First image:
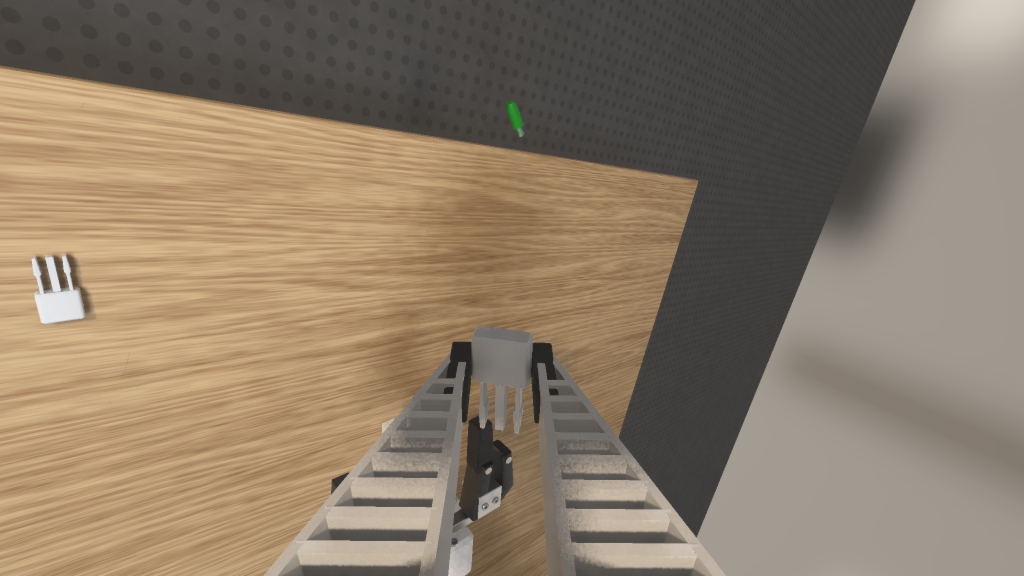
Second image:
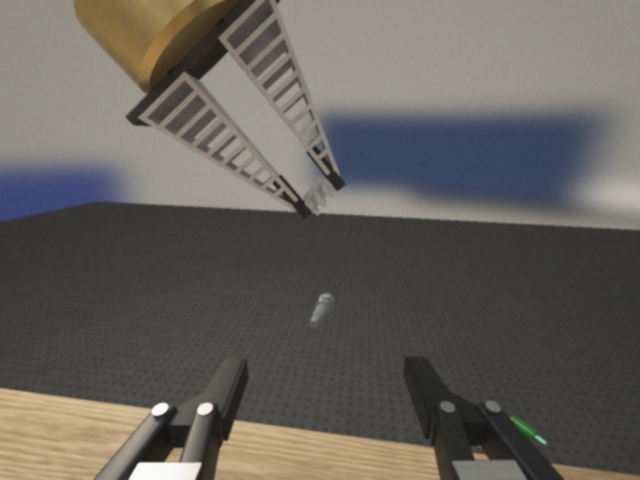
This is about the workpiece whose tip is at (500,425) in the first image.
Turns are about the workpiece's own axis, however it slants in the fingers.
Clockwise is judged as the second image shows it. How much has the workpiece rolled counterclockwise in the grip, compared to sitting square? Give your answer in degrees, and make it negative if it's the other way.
11

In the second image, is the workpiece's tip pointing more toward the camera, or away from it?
toward

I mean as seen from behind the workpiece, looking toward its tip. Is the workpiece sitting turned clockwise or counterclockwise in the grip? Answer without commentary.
clockwise
